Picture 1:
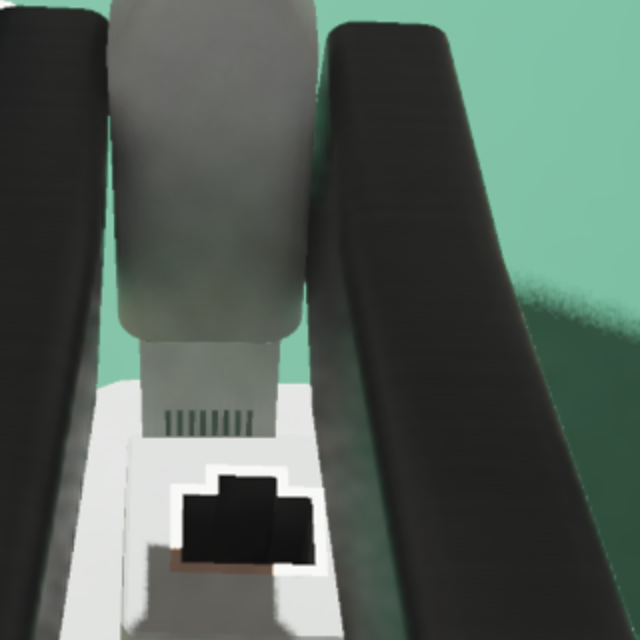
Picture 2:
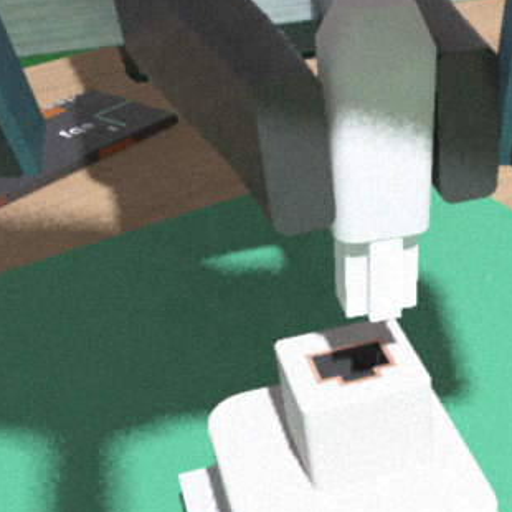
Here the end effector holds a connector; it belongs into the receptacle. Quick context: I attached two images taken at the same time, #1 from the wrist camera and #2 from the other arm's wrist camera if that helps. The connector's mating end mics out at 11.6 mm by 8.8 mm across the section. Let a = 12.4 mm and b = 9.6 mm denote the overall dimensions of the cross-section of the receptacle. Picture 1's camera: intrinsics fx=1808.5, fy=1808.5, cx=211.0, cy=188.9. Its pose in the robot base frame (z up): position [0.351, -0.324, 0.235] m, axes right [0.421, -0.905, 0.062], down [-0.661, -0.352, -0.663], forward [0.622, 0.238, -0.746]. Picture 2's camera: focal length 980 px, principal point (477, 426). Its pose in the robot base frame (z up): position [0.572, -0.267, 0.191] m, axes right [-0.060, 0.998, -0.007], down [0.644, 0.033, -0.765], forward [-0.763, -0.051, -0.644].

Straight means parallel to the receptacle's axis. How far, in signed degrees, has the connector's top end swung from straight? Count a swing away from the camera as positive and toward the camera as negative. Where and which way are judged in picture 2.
-3.8°

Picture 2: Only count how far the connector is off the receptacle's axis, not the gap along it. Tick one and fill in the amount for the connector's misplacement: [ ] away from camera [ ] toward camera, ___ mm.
Toward camera, 2.7 mm

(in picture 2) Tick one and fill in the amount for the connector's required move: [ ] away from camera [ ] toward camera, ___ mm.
Away from camera, 2.7 mm

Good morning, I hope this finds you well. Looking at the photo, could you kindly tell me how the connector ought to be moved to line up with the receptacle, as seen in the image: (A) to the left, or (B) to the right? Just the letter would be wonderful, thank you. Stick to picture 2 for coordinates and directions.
A
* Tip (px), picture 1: (208, 409)
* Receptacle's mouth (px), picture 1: (248, 529)
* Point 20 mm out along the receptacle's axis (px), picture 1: (266, 405)
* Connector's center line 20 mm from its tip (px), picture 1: (210, 251)
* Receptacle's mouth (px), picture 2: (350, 360)
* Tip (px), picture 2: (375, 300)
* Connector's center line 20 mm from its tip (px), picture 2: (375, 192)
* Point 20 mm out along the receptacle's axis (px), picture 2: (339, 260)
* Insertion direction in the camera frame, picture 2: [0.01, 0.76, 0.64]
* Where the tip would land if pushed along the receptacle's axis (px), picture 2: (381, 366)
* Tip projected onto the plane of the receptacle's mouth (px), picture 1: (199, 492)

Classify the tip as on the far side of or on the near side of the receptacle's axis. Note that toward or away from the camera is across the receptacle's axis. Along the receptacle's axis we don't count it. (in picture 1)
Far side

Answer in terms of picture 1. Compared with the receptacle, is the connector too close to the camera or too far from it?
Too far

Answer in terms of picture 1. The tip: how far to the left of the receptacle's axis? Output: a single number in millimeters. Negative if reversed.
4.9

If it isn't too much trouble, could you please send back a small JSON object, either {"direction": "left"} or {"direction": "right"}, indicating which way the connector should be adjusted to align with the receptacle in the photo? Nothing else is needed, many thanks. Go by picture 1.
{"direction": "right"}
